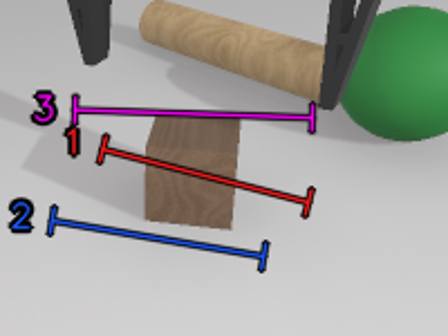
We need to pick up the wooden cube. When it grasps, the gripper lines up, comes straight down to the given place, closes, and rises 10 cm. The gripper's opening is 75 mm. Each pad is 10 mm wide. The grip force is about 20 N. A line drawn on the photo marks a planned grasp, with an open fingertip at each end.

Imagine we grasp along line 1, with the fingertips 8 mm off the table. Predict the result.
It's held firmly, and lifts cleanly.
